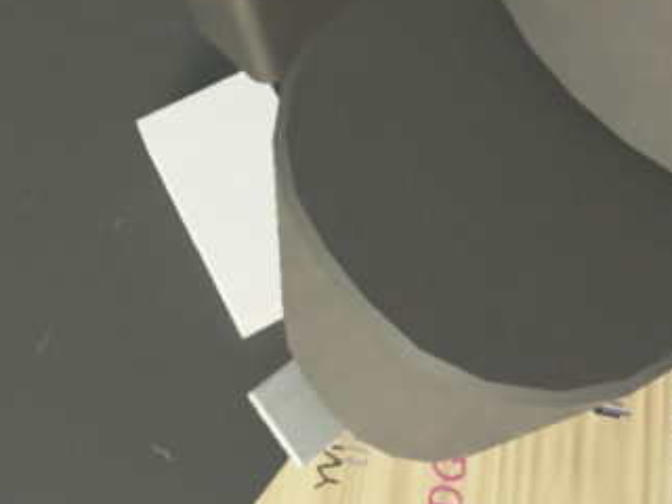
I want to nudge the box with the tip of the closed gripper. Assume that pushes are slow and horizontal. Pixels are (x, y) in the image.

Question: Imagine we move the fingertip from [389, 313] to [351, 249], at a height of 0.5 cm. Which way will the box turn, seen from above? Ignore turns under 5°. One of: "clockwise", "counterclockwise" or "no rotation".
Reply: counterclockwise
